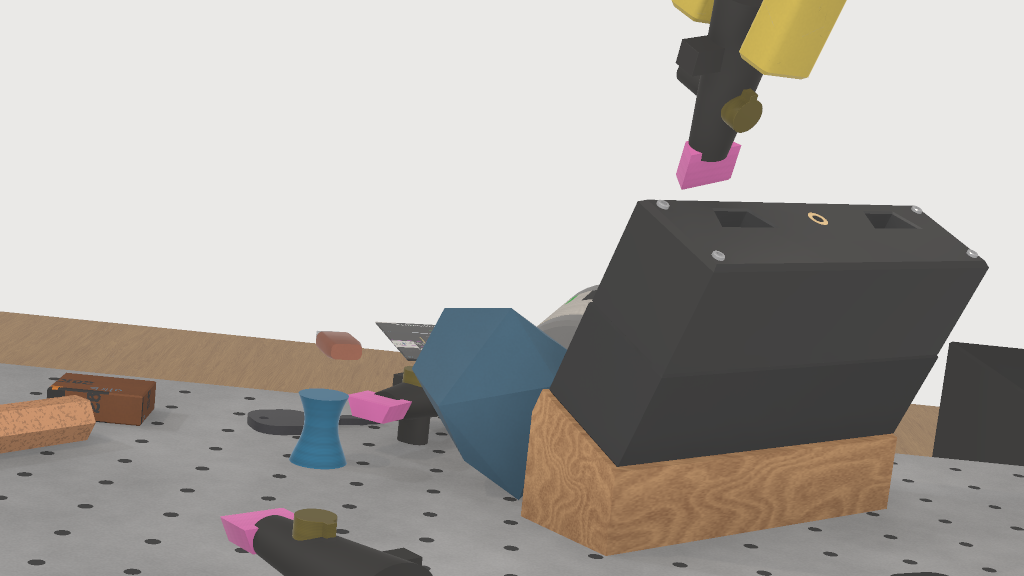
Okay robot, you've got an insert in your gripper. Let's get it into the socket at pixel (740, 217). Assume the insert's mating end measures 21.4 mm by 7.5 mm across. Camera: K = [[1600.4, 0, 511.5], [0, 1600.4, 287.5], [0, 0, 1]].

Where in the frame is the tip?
(698, 178)
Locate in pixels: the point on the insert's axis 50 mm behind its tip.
(739, 46)
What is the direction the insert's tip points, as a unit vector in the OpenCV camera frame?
[-0.19, 0.79, 0.59]
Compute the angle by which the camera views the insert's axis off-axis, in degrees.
59.3 degrees
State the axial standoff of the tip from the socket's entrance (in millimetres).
3.8 mm
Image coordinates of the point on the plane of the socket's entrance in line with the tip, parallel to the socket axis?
(694, 188)
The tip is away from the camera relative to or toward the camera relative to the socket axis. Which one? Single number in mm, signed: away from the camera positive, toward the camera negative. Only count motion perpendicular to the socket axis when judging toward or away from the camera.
+5.9
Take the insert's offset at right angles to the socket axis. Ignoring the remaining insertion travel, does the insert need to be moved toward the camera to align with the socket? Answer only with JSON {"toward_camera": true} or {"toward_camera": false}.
{"toward_camera": true}
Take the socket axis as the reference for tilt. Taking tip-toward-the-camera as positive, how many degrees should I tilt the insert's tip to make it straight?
10.4 degrees
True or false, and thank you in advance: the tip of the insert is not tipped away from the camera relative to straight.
False
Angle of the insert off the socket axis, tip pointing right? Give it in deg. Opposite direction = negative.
+6.9
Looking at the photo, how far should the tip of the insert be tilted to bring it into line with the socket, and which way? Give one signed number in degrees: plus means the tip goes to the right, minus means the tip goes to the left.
-6.9°
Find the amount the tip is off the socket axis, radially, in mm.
18.9 mm
